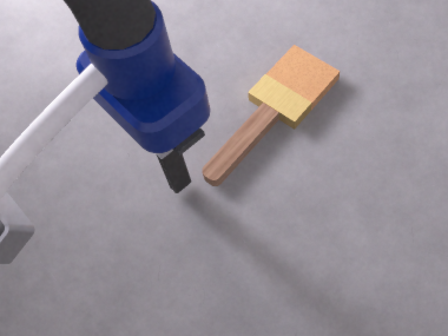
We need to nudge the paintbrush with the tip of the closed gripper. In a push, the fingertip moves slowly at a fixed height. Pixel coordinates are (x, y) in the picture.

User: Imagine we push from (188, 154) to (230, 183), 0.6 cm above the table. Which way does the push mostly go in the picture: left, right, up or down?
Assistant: right

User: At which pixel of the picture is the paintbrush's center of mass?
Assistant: (276, 105)

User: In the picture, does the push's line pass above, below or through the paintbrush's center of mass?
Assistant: Below it

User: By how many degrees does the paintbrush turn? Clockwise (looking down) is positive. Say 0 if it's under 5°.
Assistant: -17
